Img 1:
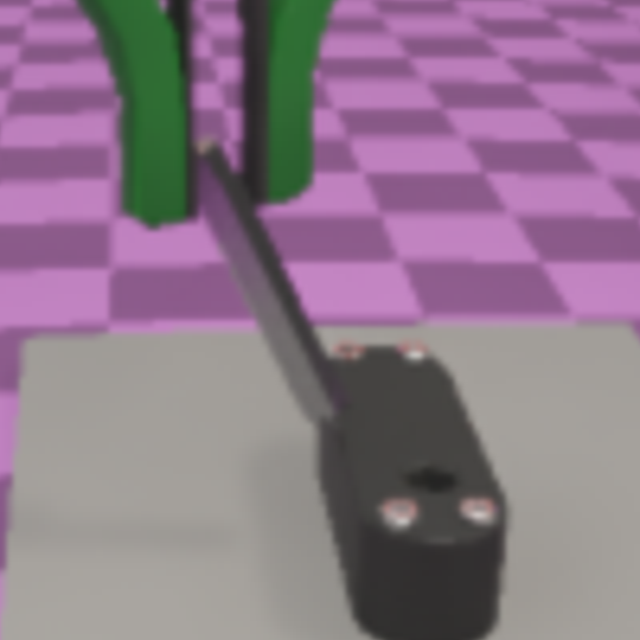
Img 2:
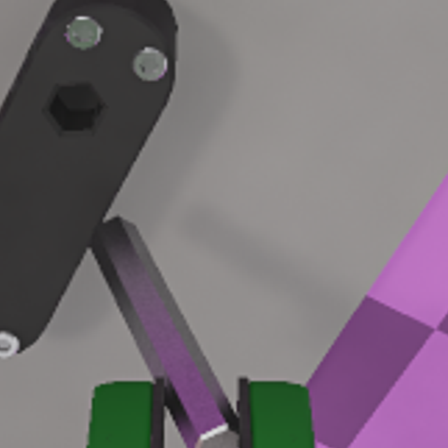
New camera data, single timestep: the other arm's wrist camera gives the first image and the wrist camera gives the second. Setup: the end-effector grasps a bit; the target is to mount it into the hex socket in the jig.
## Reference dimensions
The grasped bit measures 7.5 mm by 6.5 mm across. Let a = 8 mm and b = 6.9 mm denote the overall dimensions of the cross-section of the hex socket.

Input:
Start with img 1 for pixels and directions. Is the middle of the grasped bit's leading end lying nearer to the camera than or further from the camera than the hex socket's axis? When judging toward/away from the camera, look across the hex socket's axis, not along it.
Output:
further

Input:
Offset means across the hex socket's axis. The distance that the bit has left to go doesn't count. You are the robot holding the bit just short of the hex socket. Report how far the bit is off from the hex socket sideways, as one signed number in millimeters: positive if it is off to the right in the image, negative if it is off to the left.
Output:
-15 mm

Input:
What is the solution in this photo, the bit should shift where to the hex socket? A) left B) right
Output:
B

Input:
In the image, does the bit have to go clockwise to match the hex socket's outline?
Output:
Yes.

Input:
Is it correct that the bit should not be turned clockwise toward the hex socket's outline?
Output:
No

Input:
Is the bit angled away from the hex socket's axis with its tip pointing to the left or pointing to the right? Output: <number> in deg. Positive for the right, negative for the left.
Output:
25
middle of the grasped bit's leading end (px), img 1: (327, 411)
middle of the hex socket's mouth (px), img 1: (432, 476)
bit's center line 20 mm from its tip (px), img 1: (269, 293)
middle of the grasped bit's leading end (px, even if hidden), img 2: (111, 233)
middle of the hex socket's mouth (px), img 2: (74, 110)
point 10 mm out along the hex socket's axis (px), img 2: (68, 137)
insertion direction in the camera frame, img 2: [-0.11, -0.55, 0.83]
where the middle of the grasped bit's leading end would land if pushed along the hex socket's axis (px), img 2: (112, 222)
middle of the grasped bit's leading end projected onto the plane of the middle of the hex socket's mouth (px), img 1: (327, 433)

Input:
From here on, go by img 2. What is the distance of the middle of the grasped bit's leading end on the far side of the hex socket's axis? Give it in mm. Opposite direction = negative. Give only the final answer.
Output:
17

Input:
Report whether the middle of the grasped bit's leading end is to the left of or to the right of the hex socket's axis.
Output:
right

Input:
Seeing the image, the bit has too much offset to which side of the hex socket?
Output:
The right

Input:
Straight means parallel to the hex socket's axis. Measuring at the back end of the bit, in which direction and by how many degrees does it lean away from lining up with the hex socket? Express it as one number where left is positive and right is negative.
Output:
-23°

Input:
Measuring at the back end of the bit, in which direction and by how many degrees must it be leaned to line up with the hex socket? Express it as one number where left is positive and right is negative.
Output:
+23°
